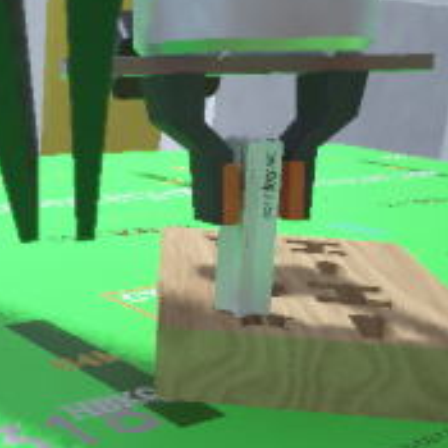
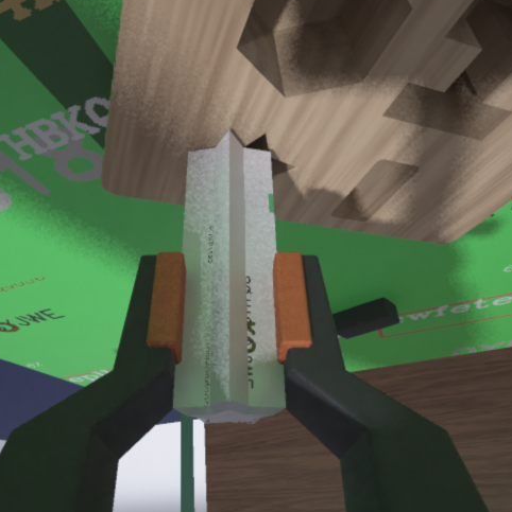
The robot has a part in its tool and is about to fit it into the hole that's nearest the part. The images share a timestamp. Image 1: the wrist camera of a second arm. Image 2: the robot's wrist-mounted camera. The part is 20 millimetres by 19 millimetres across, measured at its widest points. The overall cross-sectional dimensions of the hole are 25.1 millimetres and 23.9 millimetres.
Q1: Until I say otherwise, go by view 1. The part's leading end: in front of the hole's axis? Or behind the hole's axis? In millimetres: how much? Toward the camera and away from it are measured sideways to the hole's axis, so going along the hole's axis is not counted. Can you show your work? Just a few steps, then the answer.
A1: View 1: tip at (243, 311), hole at (261, 317)
View 2: tip at (229, 157), hole at (246, 170)
Let g be the gap along the axis, d the offset away from view 1's camera, and s the offset to the right in view 1
s ≈ -6.6 mm
In view 1 it looks 1.4 mm out along the axis: 0.96 g + 0.29 d = 1.4
In view 2 it looks -3.7 mm out along the axis: 0.75 g - 0.56 d + 0.35 s = -3.7
Solving: g = 0.5 mm, d = 3.2 mm
Answer: 3.2 mm behind
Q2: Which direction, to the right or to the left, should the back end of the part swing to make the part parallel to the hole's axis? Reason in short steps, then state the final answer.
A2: Tip at (243, 311)
50 mm back along its center line: (252, 173)
If it were straight, that would be at (259, 172)
The difference has a component of 6.7 px to the left
At about 2.98 px/mm, that's 6.7 / 2.98 = 2.2 mm
Its back end leans asin(2.2 / 50) = 3° that way, so its tip points to the right
Answer: Right
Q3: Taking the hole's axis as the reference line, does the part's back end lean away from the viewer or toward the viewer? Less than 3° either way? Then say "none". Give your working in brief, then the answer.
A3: If it were straight, the part would be seen about 73° from end-on
It's seen about 71° from end-on
Its back end leans 73 - 71 = 2° toward the viewer, so its tip points away from the viewer
Answer: none
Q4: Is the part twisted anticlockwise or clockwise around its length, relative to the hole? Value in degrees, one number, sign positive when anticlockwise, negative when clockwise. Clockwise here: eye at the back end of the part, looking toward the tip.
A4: 19
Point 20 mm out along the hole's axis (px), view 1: (268, 263)
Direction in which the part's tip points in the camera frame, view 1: [0.00, 0.94, 0.33]
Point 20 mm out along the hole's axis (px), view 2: (252, 233)
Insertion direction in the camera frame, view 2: [-0.06, -0.86, 0.50]
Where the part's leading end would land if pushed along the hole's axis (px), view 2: (229, 155)
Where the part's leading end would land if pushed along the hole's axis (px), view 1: (243, 313)
